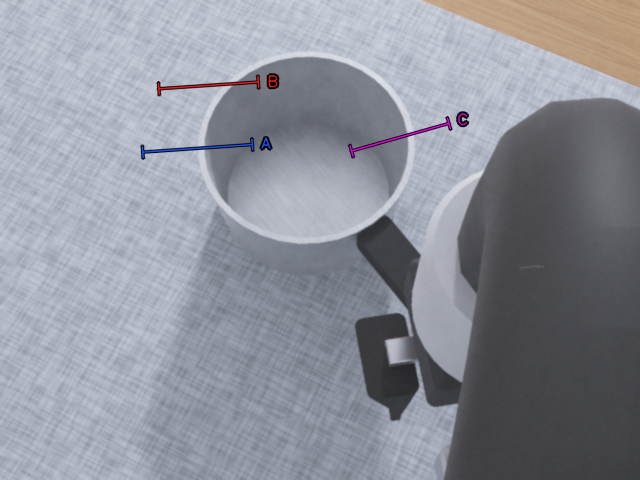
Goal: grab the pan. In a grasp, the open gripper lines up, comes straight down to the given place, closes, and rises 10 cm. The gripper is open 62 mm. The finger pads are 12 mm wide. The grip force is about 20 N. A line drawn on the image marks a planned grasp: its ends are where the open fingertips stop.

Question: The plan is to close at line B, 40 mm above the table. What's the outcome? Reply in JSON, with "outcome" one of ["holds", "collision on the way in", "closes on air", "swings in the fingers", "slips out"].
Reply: {"outcome": "collision on the way in"}

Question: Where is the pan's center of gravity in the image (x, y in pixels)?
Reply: (314, 183)
